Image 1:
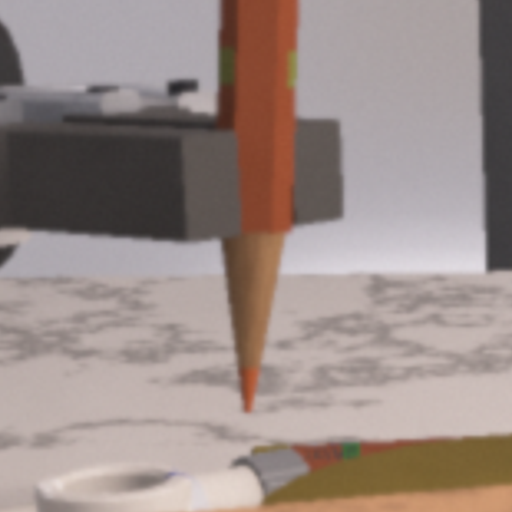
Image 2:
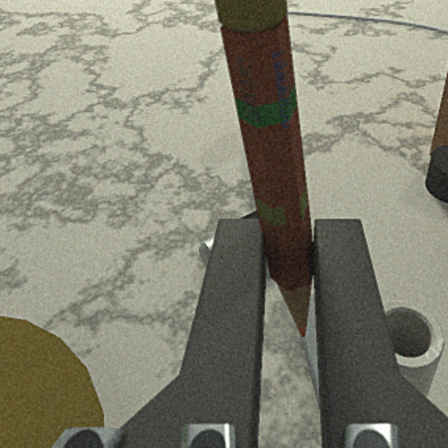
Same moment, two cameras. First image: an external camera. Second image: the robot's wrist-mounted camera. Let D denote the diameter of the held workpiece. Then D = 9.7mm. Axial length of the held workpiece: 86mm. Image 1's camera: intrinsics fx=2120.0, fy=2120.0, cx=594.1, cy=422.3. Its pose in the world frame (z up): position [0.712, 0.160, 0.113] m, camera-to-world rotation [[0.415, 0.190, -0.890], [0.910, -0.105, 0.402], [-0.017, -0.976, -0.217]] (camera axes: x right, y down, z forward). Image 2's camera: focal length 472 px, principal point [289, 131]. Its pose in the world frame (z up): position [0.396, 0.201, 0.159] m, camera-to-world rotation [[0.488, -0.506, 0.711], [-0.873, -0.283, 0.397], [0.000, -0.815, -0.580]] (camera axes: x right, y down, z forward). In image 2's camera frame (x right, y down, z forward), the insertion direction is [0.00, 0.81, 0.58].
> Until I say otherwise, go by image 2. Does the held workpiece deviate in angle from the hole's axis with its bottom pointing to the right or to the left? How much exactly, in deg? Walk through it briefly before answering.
Bottom at [303, 335]
50 mm back along its center line: [277, 170]
If it were straight, that would be at [308, 171]
The difference has a component of 29.7 px to the left
At about 5.71 px/mm, that's 29.7 / 5.71 = 5.2 mm
Its top leans asin(5.2 / 50) = 6° that way, so its bottom points to the right
So: Right, 6 degrees
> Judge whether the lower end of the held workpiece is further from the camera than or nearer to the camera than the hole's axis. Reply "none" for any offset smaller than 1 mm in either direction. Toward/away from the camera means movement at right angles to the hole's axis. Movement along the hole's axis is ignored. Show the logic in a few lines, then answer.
Image 2: bottom at [303, 335], hole at [406, 331]
Image 1: bottom at [247, 411], hole at [112, 479]
Let g be the gap along the axis, d the offset away from image 2's camera, and s the offset to the right in image 2
s ≈ -23.7 mm
In image 2 it looks -8.7 mm out along the axis: 0.56 g + 0.82 d + 0.14 s = -8.7
In image 1 it looks 7.5 mm out along the axis: 0.97 g - 0.21 d - 0.1 s = 7.5
Solving: g = 3.4 mm, d = -8.9 mm
So: Nearer
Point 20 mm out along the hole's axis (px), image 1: [101, 312]
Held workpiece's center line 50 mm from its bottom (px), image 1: [258, 14]
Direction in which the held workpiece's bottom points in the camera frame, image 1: [-0.05, 0.99, 0.14]
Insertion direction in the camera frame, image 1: [0.02, 0.98, 0.22]
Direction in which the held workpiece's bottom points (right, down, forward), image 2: [0.11, 0.81, 0.57]
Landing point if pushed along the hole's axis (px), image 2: [303, 343]
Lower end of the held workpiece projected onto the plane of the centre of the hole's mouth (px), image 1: [248, 436]
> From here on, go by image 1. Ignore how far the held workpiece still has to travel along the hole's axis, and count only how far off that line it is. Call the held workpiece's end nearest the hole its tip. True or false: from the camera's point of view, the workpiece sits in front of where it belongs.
False
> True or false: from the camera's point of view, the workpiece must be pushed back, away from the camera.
False
